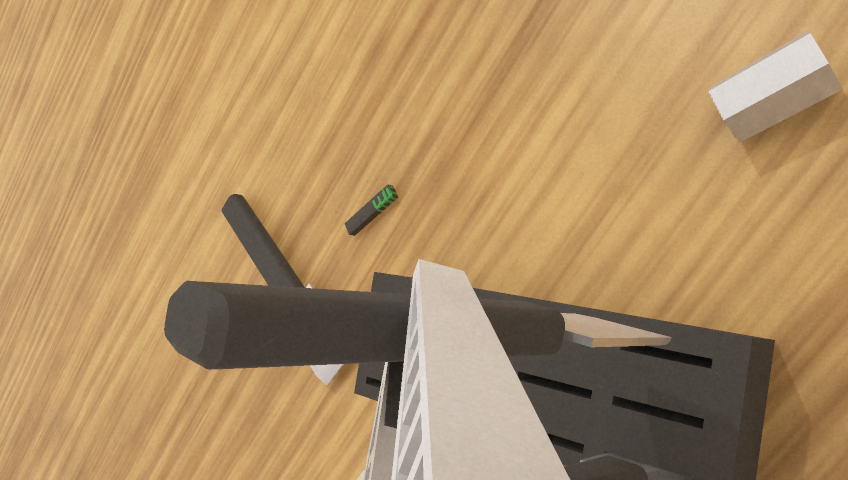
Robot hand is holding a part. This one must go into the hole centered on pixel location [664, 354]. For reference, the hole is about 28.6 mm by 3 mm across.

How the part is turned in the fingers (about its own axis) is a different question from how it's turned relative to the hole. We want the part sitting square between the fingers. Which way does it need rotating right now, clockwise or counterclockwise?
It needs rotating clockwise, by 21°.
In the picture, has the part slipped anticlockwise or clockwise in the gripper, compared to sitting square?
anticlockwise
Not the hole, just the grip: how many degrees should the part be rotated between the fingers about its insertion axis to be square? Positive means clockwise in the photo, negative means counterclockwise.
21°
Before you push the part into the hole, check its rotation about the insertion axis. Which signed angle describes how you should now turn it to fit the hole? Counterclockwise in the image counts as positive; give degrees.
+4°
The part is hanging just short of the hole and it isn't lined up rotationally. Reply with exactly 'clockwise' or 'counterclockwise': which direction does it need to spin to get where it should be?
counterclockwise
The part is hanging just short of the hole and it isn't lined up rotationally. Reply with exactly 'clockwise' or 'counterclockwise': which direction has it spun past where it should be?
clockwise
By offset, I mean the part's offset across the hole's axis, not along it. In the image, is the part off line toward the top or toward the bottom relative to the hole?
Toward the top
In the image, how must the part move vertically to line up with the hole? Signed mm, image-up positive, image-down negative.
-7 mm
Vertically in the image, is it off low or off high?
High
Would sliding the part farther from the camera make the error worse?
Yes
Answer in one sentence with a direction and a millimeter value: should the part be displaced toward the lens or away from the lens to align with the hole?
It should be displaced 1 mm toward the lens.
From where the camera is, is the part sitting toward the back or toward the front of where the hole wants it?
back
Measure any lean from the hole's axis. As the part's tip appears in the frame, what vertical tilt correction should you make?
Tip tilted down
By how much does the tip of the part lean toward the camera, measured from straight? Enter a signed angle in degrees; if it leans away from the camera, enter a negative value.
4°
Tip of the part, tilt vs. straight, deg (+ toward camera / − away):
4°
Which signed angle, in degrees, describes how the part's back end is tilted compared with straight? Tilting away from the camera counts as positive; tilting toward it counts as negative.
+4°
